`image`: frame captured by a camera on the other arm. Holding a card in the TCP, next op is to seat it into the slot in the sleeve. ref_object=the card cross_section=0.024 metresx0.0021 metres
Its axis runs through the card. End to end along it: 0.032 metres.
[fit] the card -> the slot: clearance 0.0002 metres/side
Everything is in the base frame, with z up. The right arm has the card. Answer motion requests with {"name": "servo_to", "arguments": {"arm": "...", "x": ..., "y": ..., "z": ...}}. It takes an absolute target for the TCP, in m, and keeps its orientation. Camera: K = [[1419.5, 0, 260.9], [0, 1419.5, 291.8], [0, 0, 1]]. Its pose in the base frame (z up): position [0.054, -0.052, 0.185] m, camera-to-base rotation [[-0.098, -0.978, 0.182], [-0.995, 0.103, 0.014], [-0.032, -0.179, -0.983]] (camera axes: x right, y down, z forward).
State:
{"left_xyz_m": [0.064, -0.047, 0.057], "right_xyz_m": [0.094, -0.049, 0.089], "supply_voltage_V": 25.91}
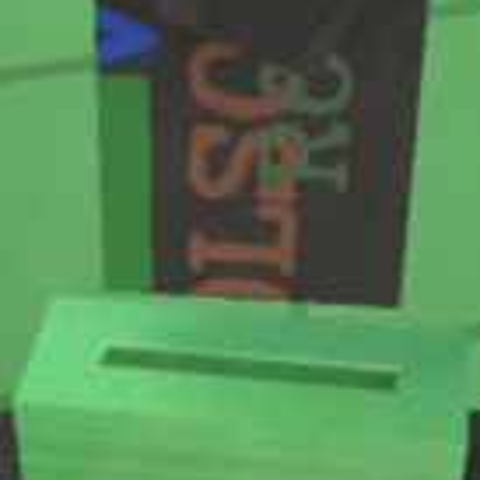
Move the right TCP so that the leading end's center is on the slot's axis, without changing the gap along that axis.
{"name": "servo_to", "arguments": {"arm": "right", "x": 0.092, "y": -0.049, "z": 0.091}}
